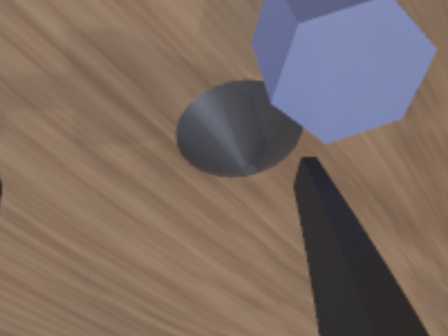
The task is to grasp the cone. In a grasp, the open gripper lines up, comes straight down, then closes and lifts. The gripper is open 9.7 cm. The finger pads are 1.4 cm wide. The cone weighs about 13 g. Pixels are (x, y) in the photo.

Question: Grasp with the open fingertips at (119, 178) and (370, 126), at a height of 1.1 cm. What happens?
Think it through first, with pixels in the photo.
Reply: Way in: clear.
The fingers overlap it by 0.9 cm from their tips.
They meet a corner or a slope.
That's too steep for friction to hold.
Answer: It slips out of the fingers as they lift.
